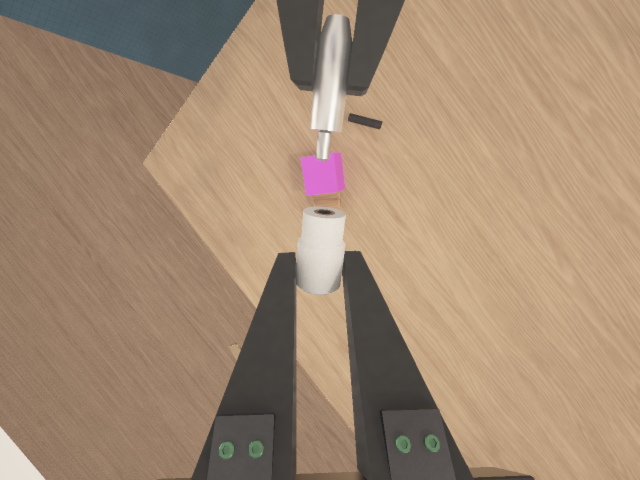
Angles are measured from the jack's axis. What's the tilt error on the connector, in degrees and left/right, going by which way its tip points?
2° left
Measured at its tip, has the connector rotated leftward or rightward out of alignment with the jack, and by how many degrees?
Leftward, 2°
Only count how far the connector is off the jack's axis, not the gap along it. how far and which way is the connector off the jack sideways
3 mm left
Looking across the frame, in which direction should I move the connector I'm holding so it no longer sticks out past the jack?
To the right.
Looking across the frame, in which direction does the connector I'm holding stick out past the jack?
To the left.
